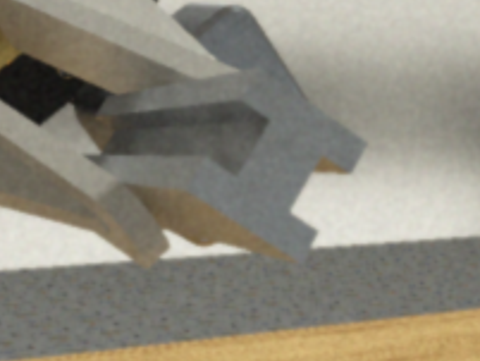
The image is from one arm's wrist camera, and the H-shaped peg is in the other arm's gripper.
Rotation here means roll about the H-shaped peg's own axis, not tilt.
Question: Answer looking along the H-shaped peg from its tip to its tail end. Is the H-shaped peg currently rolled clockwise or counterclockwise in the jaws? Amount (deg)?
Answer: counterclockwise, 19.1 deg

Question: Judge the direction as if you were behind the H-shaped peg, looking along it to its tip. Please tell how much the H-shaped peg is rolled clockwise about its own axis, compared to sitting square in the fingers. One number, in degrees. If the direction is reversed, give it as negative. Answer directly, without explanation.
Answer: 19.1
